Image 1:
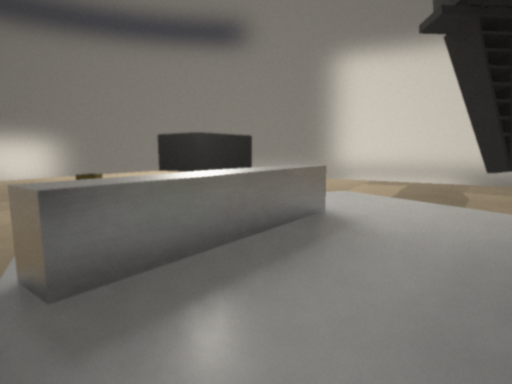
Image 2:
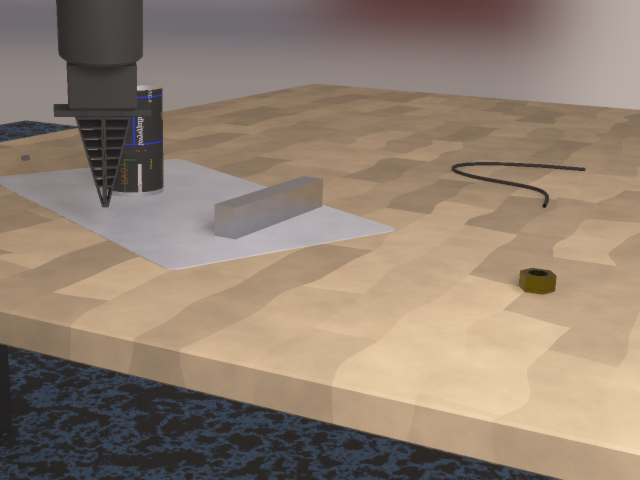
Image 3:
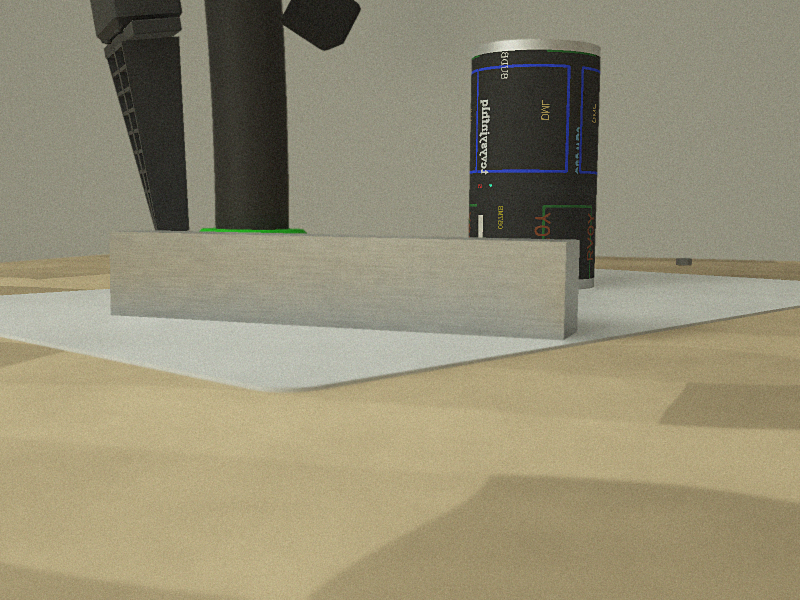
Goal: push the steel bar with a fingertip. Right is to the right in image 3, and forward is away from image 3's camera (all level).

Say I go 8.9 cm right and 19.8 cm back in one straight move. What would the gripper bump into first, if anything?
The steel bar
